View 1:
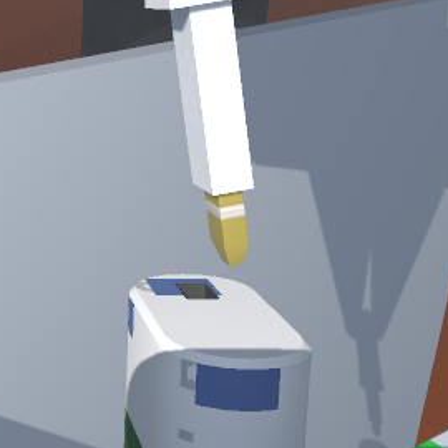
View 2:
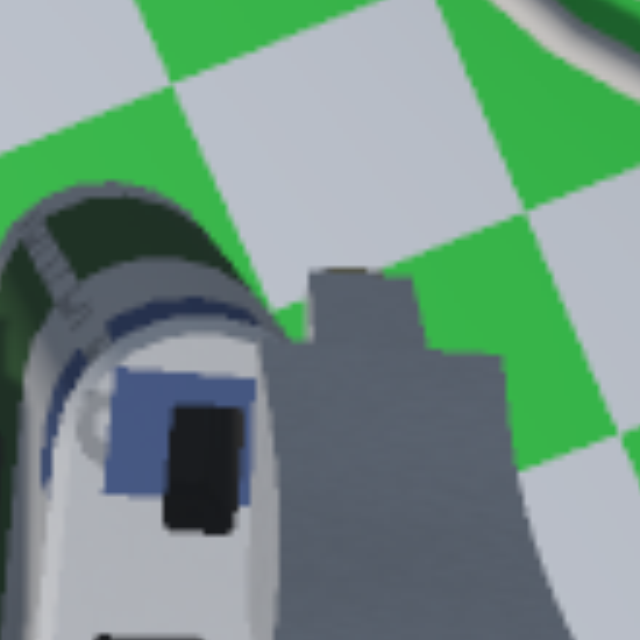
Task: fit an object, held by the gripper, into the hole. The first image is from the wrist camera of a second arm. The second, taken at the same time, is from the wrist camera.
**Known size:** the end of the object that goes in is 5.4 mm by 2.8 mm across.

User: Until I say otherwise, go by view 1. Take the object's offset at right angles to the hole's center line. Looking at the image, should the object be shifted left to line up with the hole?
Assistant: Yes
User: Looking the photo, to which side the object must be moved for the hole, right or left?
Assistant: Left
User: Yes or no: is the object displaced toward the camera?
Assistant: No
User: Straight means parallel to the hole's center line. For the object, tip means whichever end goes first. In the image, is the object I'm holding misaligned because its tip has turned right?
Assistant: Yes
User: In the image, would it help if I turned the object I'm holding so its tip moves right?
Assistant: No
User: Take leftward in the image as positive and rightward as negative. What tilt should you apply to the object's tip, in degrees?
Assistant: 10°
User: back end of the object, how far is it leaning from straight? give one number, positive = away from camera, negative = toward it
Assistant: -3°
